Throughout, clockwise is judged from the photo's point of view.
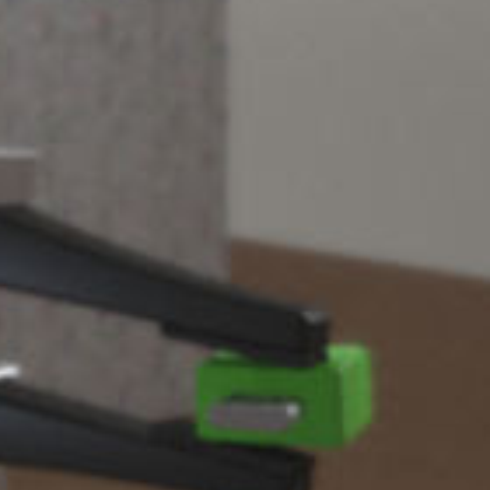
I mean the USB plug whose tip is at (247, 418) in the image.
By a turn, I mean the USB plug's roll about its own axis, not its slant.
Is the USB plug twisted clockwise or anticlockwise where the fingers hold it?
Anticlockwise
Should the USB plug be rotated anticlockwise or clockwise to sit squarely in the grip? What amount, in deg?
Clockwise, 9°
